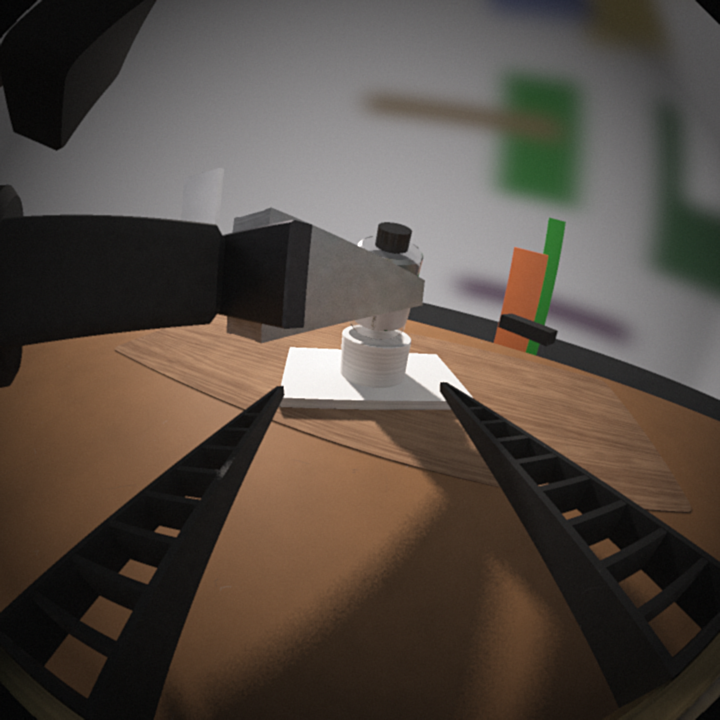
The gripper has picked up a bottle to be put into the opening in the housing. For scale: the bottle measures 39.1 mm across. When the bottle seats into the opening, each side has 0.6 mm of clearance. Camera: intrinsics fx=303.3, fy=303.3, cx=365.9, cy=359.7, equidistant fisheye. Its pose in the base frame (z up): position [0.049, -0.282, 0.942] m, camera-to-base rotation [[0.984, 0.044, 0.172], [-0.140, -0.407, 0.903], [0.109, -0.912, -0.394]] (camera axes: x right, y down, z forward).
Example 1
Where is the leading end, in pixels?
(376, 322)
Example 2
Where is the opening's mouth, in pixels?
(377, 334)
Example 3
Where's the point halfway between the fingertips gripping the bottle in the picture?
(387, 288)
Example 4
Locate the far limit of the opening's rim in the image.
(378, 326)
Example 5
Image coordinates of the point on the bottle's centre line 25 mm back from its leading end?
(382, 292)
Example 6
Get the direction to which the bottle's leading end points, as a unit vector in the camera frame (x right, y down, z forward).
[-0.13, 0.71, 0.70]
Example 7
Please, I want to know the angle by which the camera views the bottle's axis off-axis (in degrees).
53
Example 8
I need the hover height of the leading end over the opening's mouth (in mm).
9.2
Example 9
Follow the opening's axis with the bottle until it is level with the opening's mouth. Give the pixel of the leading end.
(375, 335)
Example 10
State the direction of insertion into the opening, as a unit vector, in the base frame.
[0.00, 0.00, -1.00]
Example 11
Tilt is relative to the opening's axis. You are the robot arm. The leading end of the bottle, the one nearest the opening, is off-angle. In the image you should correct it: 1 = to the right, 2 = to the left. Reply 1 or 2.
1
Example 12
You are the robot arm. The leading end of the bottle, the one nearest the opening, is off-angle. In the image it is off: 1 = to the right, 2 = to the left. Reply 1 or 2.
2
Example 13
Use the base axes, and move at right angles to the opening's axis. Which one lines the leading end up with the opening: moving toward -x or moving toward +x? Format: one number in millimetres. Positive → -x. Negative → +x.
-1.7
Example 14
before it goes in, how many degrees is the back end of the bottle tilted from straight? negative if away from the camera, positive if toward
+21°
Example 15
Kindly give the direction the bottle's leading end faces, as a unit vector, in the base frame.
[0.02, 0.36, -0.93]
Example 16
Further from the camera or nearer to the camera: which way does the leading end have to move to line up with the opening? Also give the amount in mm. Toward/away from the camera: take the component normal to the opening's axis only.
Can't tell exactly from this view: somewhere between 1.0 mm nearer and 9.0 mm further. I'd look again from closer, or from another side.
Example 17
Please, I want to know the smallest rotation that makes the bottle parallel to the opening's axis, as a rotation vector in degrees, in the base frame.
[-21, 1, 0]
